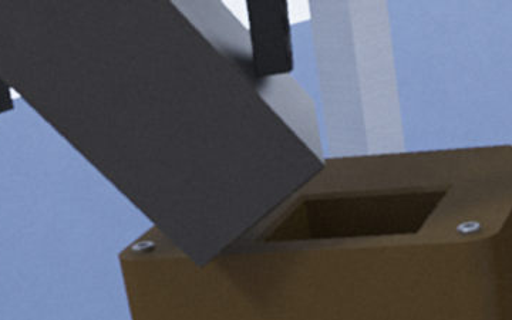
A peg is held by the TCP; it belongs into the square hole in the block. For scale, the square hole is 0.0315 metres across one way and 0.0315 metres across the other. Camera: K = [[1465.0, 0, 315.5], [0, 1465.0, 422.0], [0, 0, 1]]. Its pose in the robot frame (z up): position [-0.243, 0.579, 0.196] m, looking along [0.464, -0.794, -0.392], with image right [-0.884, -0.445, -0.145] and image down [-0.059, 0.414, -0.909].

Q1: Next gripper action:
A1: Swing the peg's tail end 33° to the right and 11° away from the viewer, pivoting on its leading end. Turn it 16° clockwise, as seen from its tail end. Shift the peg 18 mm to the right and 9 mm away from the viewer. Then push it straight in.

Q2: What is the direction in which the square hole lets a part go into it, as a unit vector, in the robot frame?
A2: [0.00, 0.00, -1.00]

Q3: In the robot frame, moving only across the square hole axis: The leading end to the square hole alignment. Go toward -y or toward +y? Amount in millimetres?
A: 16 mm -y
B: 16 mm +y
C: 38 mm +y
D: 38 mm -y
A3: A

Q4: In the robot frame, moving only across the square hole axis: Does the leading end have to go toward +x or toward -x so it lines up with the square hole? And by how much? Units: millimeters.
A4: 11 mm -x

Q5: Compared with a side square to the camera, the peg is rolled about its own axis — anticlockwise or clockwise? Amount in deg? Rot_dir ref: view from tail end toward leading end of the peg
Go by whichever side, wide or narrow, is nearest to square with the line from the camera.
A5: 16° clockwise

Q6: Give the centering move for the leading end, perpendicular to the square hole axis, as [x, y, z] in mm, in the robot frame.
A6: [-11.0, -16.2, 0.0]

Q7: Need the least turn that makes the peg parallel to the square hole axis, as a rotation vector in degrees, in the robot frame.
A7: [24, -24, 0]

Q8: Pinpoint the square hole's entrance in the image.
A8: (355, 212)

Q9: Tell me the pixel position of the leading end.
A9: (261, 184)

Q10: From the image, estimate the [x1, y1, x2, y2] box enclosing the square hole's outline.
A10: [257, 185, 447, 241]

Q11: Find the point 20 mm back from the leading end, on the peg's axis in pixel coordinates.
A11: (189, 111)

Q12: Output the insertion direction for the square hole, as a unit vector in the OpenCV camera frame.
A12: [0.15, 0.91, 0.39]

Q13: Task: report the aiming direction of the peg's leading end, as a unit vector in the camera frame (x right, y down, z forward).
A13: [0.65, 0.61, 0.46]

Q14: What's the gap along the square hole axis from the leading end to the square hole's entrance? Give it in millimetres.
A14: 11 mm

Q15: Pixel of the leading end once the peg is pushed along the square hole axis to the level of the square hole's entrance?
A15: (270, 238)
